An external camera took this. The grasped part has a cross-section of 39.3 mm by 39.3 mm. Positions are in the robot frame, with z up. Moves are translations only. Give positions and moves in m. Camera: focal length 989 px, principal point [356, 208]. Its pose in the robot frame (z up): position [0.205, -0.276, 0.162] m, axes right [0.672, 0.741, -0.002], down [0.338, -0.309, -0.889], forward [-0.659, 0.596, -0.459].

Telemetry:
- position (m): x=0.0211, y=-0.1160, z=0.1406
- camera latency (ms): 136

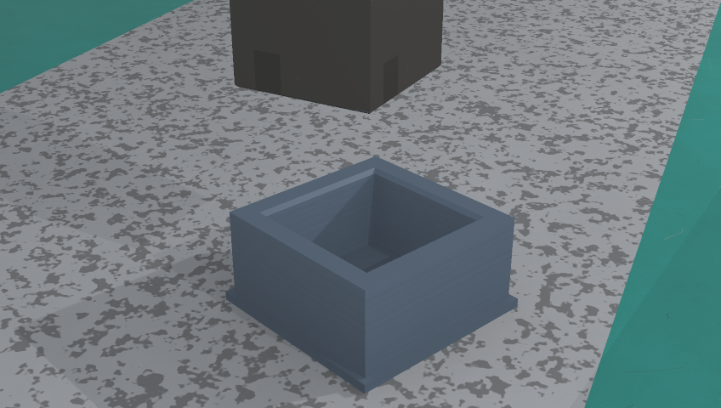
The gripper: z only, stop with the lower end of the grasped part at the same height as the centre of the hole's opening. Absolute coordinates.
x=0.0211, y=-0.1160, z=0.0962
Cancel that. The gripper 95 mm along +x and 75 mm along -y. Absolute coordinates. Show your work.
Now at x=0.0211, y=-0.1160, z=0.1406
Move by x=0.0950, y=-0.0750, z=0.0000
x: 0.0211 + 0.0950 = 0.1161
y: -0.1160 - 0.0750 = -0.1910
z: 0.1406 + 0.0000 = 0.1406
Final answer: x=0.1161, y=-0.1910, z=0.1406
